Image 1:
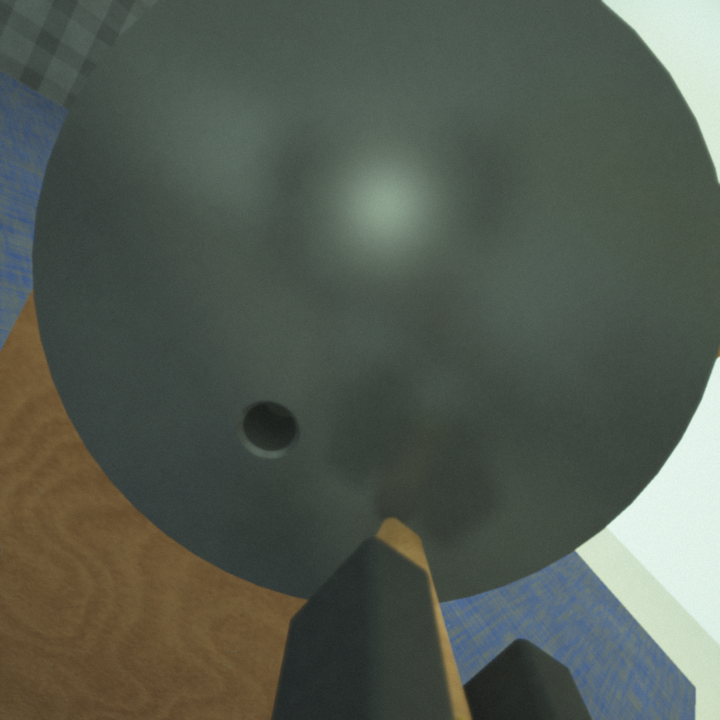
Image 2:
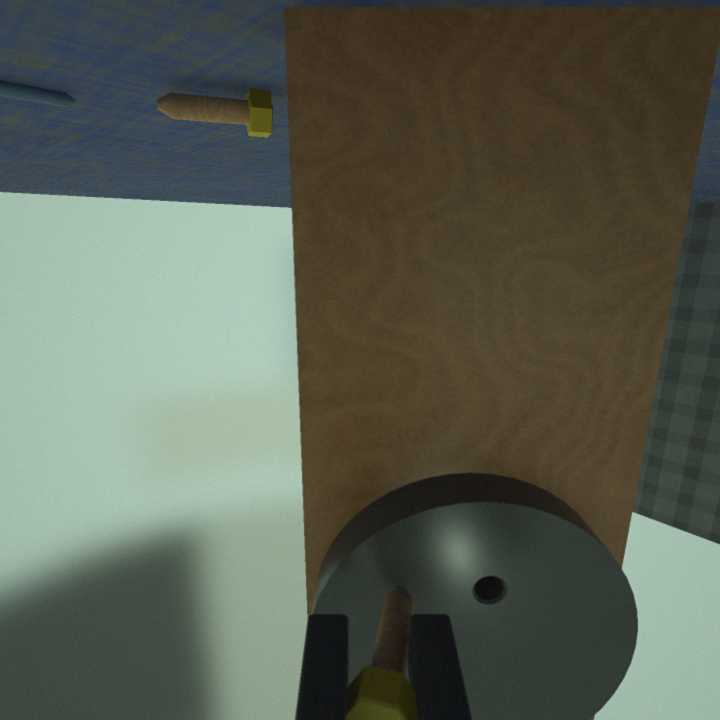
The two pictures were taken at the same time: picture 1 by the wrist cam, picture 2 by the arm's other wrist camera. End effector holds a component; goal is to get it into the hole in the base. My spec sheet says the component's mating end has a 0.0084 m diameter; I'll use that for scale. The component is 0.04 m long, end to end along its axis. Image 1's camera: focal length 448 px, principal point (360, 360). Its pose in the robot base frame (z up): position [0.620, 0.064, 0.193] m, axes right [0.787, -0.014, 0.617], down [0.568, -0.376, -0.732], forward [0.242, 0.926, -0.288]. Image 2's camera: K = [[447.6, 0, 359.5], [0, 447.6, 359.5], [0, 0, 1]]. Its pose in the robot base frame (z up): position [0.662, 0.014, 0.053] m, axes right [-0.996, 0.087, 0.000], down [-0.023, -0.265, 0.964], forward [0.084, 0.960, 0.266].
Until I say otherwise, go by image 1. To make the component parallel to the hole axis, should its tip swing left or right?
right
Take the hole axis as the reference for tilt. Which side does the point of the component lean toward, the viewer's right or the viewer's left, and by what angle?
The viewer's left, 11°
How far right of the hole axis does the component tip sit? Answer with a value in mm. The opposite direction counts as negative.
23.0
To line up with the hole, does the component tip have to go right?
no
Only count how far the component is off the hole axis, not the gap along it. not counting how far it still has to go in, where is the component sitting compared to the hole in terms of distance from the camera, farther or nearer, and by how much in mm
farther, 12.7 mm
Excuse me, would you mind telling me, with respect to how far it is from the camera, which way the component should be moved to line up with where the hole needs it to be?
Nearer the camera
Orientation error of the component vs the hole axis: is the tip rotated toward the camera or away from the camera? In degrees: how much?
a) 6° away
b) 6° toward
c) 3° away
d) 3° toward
b
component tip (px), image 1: (390, 523)
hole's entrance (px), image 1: (268, 430)
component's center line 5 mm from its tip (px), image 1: (395, 547)
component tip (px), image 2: (401, 589)
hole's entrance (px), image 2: (489, 590)
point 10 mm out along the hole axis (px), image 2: (500, 617)
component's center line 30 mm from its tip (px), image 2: (385, 684)
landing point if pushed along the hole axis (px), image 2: (401, 588)
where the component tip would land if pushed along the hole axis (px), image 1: (390, 520)
